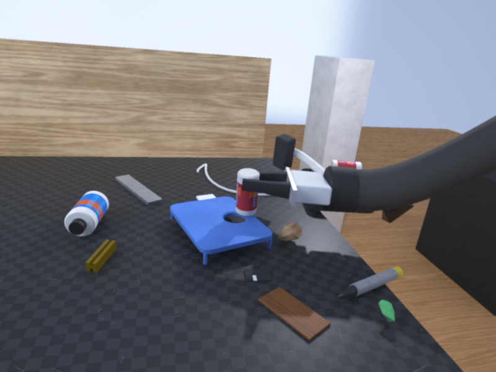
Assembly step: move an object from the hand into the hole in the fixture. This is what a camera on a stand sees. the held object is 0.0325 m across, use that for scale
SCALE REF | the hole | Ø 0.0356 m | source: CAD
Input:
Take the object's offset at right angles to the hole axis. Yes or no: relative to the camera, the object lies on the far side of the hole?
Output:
Yes
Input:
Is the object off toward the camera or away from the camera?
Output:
away from the camera
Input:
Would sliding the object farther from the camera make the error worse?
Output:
Yes
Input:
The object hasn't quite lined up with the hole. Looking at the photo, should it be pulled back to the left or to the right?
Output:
It should be pulled back to the left.
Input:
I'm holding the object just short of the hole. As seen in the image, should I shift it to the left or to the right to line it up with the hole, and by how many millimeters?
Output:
To the left, 16.3 mm
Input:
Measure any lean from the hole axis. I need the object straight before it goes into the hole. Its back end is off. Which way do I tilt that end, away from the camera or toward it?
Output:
Away from the camera.
